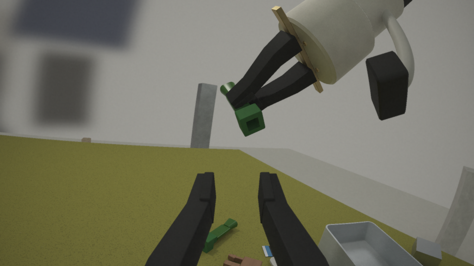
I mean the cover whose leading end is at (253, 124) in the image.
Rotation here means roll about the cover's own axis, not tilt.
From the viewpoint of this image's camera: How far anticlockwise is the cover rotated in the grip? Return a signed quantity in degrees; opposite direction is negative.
-22
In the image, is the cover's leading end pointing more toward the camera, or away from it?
toward
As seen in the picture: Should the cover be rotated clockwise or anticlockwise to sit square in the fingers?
anticlockwise
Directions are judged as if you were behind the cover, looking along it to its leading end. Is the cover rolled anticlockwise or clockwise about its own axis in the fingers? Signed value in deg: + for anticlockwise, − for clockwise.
22
